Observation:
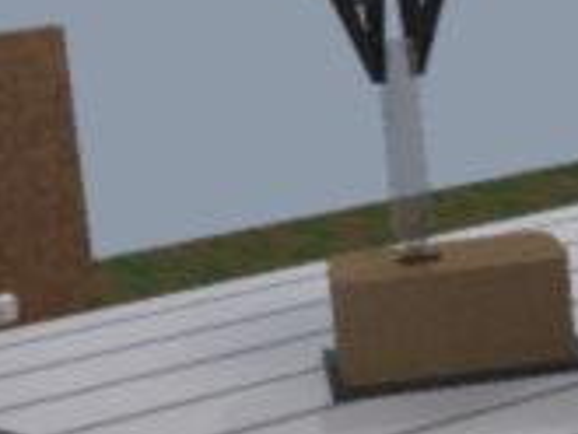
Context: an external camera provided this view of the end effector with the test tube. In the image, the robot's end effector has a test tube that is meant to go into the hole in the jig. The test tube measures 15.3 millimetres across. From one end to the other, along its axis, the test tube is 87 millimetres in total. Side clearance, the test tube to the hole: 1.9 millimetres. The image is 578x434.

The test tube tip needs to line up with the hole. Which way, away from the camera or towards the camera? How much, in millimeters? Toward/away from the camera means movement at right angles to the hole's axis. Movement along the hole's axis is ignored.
Unclear from this view: probably between 5.0 mm towards and 20.0 mm away. A closer look or another angle would help.
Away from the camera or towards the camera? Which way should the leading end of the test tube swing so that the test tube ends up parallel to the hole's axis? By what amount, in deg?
0°
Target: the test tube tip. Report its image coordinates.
(416, 258)
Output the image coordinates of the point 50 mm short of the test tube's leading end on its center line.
(403, 134)
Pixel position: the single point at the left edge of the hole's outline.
(395, 261)
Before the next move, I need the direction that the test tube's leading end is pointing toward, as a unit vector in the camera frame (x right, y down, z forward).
[0.09, 0.98, 0.15]
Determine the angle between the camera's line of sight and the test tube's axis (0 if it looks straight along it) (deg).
77°
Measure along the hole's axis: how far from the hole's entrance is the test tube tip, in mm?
0.2 mm
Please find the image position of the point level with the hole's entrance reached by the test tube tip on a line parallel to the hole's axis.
(416, 259)
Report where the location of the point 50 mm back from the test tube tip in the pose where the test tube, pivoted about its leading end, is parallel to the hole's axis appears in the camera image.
(404, 133)
